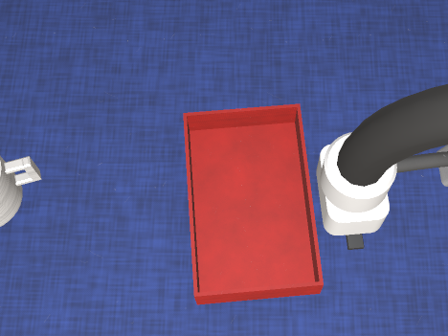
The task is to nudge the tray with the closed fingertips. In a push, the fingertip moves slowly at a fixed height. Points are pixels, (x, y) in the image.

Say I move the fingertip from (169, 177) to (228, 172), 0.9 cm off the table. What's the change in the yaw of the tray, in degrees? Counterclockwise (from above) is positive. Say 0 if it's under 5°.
-15
